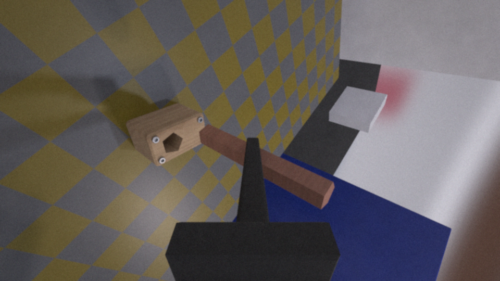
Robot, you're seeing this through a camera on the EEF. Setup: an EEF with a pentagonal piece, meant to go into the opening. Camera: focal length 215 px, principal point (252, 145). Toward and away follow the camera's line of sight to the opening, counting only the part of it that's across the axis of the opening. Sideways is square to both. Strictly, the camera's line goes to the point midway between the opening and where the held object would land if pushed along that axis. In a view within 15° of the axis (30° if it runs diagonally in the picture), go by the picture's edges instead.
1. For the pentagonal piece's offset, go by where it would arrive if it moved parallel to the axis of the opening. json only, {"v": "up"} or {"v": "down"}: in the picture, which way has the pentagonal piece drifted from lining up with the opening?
{"v": "up"}

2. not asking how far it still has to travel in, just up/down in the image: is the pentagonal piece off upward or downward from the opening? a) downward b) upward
b

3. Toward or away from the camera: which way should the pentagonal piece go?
Toward the camera

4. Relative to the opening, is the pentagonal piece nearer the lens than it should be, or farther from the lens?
Farther
